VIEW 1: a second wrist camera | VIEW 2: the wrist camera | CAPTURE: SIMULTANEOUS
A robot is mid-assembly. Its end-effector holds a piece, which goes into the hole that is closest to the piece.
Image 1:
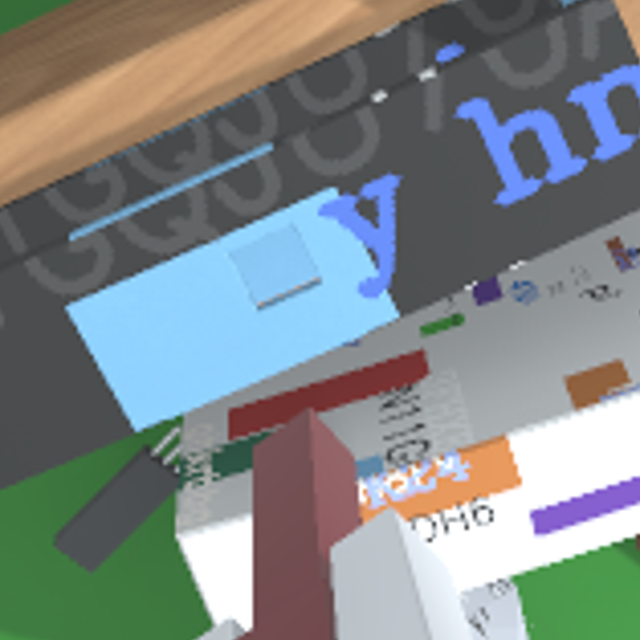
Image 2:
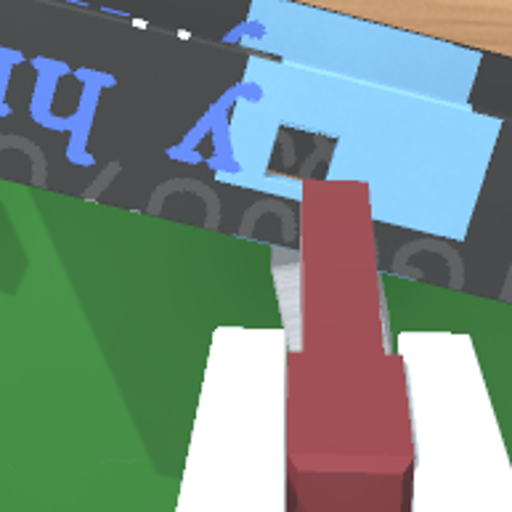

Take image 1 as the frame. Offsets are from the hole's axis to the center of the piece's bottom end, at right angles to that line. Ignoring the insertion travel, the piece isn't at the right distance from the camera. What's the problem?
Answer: It's too far from the camera.

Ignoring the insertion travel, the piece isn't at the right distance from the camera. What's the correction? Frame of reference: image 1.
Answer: Bring it closer to the camera.

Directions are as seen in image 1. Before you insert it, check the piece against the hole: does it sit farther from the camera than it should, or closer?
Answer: Farther

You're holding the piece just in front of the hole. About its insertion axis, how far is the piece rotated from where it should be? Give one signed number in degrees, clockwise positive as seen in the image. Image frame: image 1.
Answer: -13°

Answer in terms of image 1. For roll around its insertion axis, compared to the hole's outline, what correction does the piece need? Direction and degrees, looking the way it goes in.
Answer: Clockwise 13°

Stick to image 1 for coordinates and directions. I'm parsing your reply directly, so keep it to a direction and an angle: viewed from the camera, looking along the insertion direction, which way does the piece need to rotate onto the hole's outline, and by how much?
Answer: clockwise 13°

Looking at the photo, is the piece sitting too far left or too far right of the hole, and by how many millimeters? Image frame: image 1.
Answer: Too far right, 2.1 mm

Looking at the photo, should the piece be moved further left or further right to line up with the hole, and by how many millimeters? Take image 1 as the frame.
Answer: Further left, 2.1 mm

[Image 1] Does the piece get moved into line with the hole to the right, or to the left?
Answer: left
